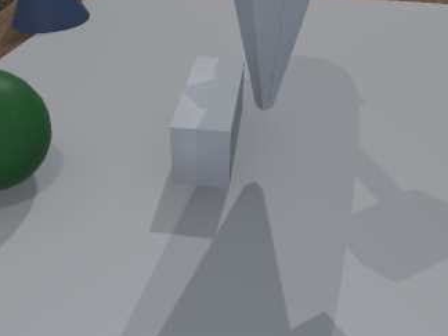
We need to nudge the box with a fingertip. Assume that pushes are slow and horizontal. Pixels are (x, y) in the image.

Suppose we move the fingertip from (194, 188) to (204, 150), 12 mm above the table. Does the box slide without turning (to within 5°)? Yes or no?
Yes
